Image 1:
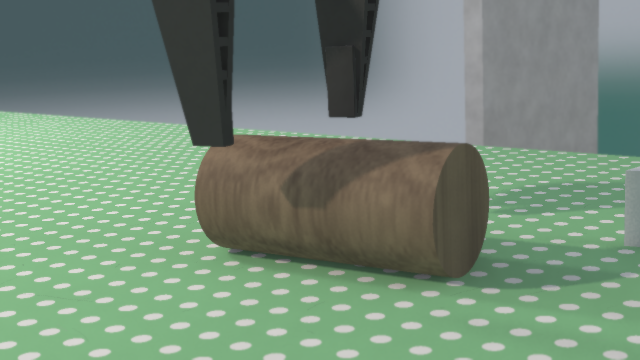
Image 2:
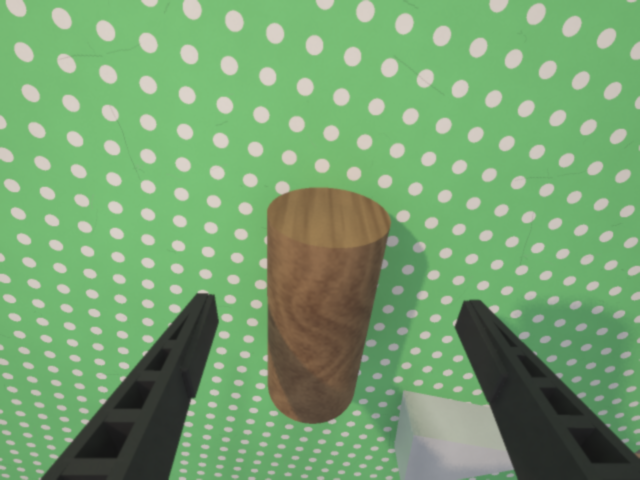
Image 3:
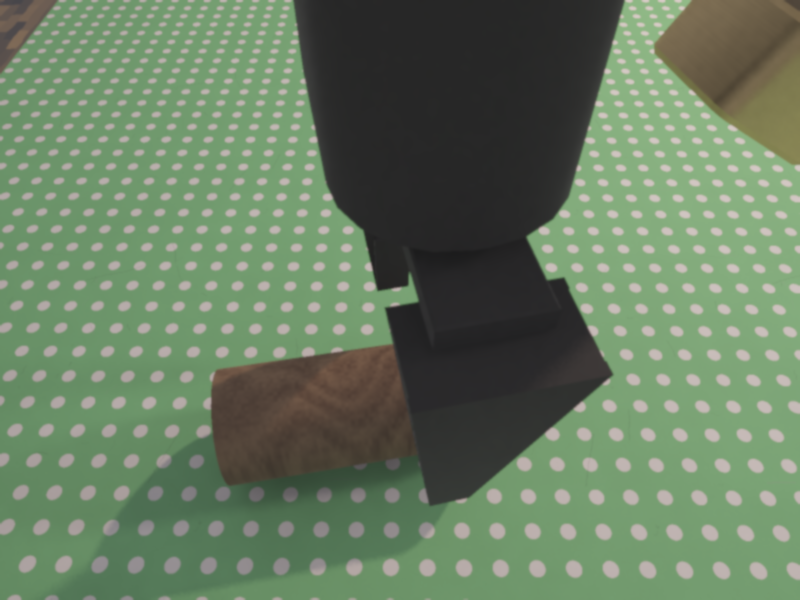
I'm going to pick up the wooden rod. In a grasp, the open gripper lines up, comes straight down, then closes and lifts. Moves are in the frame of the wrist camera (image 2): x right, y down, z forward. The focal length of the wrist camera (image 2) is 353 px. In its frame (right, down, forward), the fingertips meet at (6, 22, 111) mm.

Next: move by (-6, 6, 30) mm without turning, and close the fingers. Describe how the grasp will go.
It's held firmly, and lifts cleanly.

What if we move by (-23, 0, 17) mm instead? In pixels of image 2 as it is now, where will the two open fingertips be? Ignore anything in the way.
(166, 298) and (376, 303)

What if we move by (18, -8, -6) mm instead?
(272, 284) and (525, 290)
